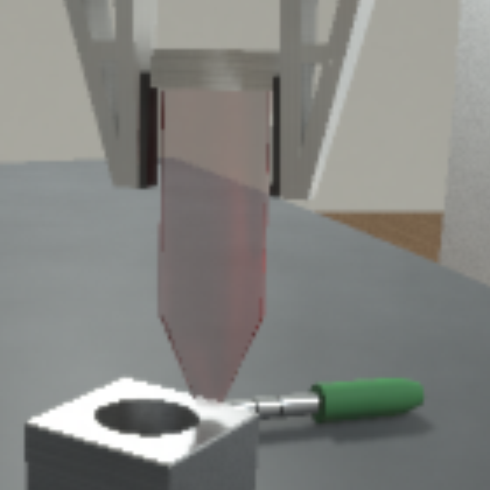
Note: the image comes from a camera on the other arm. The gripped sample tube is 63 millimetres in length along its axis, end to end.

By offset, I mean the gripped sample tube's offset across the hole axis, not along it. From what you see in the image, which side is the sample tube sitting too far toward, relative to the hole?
The right

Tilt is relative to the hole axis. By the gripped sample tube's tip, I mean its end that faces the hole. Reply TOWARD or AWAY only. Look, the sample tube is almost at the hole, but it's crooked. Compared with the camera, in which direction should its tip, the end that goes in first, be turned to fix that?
AWAY

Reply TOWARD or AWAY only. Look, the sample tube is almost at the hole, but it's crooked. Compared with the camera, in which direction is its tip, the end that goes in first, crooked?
TOWARD
